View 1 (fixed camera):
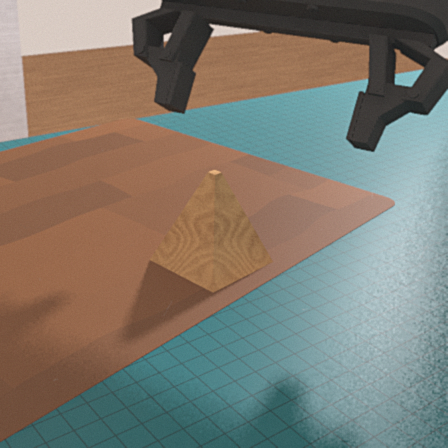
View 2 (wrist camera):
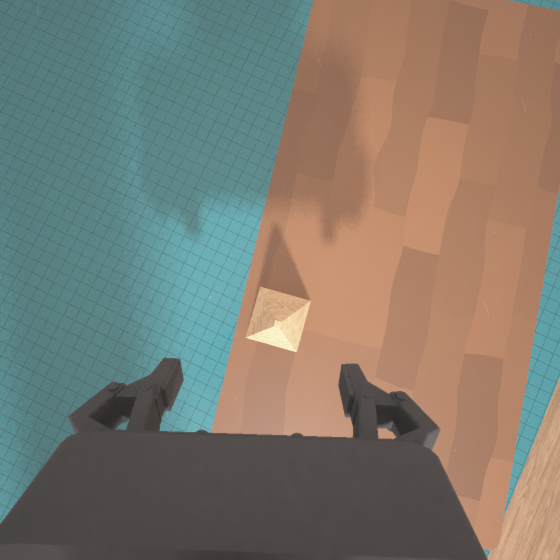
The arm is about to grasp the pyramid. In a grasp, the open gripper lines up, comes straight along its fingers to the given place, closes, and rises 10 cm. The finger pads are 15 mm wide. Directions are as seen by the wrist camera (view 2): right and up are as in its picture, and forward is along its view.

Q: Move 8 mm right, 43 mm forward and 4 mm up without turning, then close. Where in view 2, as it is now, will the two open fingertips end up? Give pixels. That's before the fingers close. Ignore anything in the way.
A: (215, 343) and (338, 347)

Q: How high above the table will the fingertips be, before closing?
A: 17 mm

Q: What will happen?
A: It slips out as the fingers close.

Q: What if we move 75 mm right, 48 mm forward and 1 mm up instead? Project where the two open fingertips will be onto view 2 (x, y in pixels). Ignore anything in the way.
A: (310, 346) and (430, 350)

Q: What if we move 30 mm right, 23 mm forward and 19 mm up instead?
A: (242, 326) and (379, 330)
